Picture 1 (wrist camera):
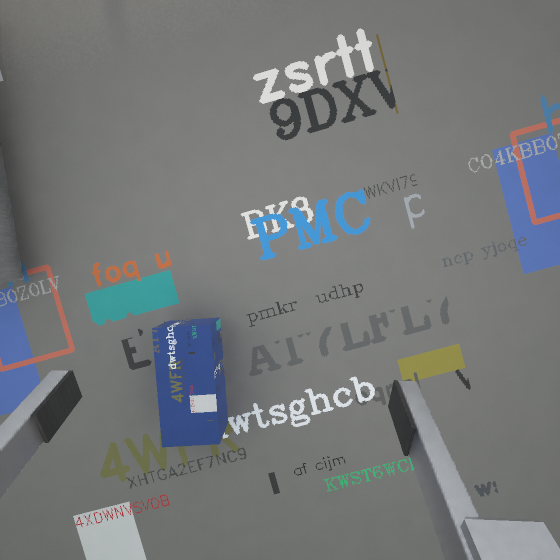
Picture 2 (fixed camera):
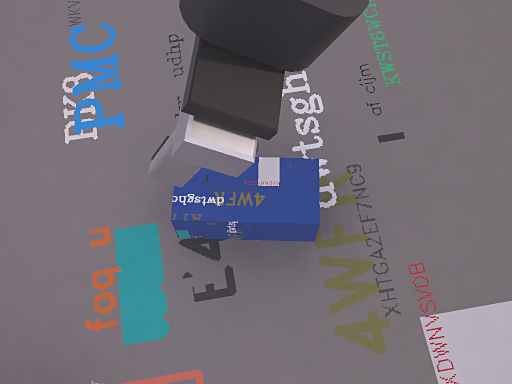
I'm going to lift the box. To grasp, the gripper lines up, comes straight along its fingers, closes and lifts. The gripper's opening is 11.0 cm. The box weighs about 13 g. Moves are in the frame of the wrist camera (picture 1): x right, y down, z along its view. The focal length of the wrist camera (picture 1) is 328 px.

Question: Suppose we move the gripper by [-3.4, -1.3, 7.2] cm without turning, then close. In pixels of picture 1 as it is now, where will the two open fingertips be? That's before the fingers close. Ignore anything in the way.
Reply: [95, 321] and [287, 326]

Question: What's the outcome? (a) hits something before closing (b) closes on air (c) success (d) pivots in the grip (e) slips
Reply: c

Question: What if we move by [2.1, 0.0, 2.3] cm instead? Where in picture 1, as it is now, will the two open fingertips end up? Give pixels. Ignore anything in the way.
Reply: [160, 366] and [421, 374]

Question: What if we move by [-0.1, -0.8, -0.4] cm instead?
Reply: [69, 364] and [392, 374]
